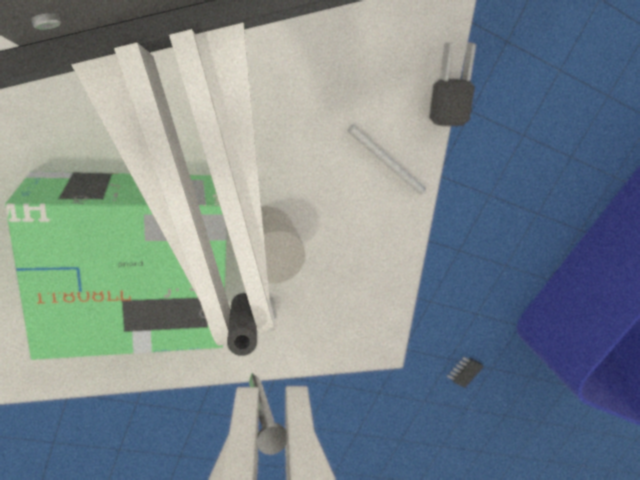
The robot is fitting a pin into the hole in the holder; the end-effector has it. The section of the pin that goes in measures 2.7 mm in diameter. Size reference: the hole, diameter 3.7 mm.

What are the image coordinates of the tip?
(252, 373)
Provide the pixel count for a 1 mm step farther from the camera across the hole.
4.0
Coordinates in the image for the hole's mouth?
(242, 342)
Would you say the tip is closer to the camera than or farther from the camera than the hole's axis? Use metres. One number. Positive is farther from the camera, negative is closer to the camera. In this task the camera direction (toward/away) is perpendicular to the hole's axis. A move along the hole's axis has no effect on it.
0.007
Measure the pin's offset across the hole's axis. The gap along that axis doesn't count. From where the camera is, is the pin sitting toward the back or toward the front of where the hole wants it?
back
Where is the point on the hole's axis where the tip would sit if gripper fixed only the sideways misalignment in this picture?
(242, 345)
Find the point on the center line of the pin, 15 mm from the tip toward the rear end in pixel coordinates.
(262, 407)
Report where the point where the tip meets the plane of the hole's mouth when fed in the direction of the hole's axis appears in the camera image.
(252, 370)
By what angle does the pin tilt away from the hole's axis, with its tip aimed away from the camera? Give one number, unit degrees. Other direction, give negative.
1
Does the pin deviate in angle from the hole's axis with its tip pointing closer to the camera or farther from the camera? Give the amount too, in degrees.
1° farther
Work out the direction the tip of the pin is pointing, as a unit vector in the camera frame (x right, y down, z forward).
[-0.27, -0.23, 0.94]
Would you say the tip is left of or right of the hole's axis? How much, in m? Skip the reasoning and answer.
0.002 m right
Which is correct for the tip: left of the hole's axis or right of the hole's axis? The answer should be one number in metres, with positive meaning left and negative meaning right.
-0.002
